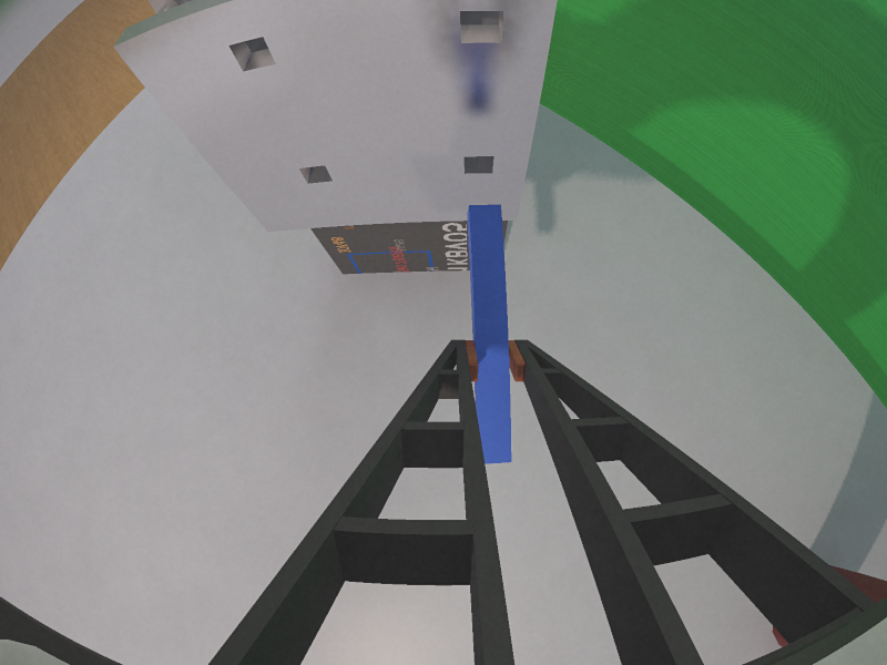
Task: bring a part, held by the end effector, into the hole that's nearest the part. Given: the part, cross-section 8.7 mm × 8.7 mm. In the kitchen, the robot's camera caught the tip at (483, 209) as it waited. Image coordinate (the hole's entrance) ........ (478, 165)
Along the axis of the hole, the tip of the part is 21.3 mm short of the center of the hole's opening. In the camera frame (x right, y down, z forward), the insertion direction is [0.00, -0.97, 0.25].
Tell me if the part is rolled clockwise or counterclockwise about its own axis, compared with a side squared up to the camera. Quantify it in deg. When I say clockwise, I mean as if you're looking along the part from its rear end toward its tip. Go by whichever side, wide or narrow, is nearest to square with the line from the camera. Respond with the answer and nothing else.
clockwise, 6.5°
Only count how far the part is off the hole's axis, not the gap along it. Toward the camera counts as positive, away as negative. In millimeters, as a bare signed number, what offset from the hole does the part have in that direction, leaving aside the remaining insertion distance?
7.5
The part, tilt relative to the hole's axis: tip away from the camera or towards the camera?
towards
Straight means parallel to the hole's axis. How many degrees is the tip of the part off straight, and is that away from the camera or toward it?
14.0°, toward the camera
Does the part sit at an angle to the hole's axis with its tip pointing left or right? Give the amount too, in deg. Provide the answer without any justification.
left, 0.8°
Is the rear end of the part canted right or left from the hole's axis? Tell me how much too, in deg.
right, 0.8°
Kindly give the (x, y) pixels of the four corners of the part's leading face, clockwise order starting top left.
(468, 205), (501, 204), (497, 213), (467, 214)
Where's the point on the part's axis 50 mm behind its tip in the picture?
(491, 389)
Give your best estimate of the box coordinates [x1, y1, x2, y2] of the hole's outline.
[464, 156, 493, 173]
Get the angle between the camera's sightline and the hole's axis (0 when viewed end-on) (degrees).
53.1°
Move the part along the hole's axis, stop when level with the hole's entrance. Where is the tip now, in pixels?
(480, 150)
